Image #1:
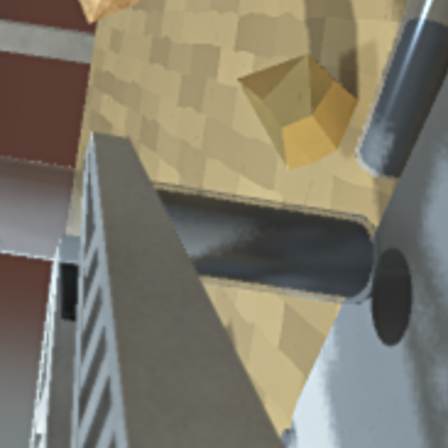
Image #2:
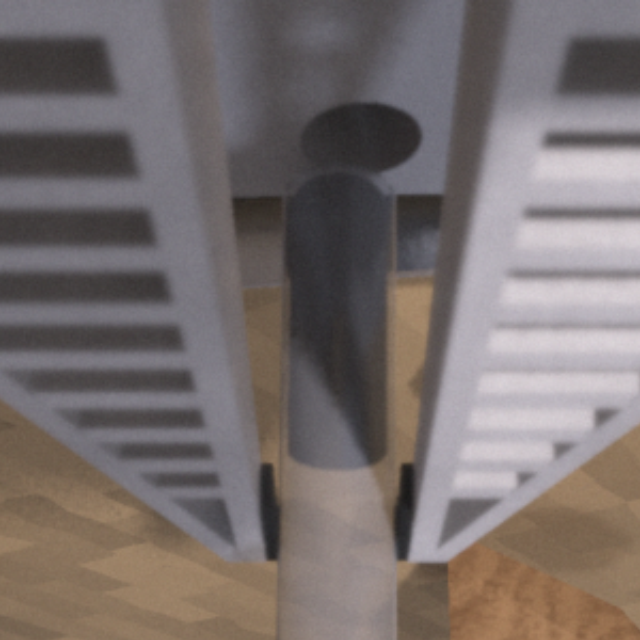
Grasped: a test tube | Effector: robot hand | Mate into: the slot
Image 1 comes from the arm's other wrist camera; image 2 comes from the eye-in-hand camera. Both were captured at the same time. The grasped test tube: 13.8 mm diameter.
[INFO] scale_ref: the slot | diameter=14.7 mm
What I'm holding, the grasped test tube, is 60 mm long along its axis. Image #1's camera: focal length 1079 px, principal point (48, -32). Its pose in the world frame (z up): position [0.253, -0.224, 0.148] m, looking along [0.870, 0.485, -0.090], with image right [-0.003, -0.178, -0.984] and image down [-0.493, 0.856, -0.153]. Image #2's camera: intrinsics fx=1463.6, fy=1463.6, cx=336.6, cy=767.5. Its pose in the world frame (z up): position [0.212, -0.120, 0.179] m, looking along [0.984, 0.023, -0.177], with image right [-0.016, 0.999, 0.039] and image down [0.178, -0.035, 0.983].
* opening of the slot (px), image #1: (390, 296)
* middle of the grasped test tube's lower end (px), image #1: (362, 260)
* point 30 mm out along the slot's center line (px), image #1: (199, 271)
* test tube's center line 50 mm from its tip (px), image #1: (46, 211)
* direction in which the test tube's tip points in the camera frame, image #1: [0.97, 0.18, 0.13]
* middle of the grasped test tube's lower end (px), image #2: (339, 192)
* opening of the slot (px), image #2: (360, 140)
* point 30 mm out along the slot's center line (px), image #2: (371, 374)
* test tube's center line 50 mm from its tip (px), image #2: (336, 584)
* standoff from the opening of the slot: 4.3 mm
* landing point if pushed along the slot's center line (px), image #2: (338, 161)
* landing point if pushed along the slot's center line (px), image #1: (388, 264)
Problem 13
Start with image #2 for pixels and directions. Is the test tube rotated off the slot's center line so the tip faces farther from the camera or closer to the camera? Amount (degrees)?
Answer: farther, 1°
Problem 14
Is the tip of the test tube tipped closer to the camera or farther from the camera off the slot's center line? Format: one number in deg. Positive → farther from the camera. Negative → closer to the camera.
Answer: 1
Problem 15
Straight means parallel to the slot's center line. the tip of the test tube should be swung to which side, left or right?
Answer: left
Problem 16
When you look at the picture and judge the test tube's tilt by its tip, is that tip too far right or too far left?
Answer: The tip is too far right.
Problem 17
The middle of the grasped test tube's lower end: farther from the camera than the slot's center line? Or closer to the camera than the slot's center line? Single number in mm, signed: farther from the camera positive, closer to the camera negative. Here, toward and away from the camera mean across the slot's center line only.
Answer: 4.0
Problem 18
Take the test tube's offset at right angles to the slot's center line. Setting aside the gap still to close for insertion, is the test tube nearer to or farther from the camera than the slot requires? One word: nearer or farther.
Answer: farther
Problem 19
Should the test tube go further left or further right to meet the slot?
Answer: right
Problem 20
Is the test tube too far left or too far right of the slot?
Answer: left
